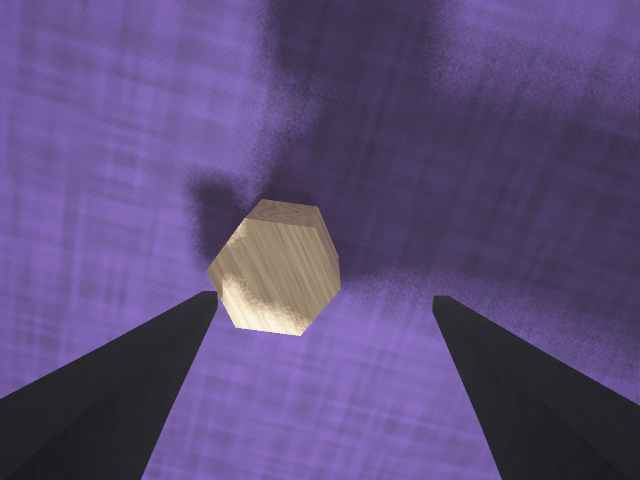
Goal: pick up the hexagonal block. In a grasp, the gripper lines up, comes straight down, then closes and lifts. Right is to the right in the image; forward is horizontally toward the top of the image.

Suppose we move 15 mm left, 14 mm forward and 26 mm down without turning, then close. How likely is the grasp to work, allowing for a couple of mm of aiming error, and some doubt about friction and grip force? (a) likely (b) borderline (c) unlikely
b

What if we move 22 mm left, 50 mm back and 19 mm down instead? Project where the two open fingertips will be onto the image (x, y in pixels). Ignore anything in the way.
(184, 392) and (353, 396)

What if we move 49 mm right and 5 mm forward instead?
(373, 285) and (593, 289)

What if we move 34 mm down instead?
(241, 262) and (410, 265)
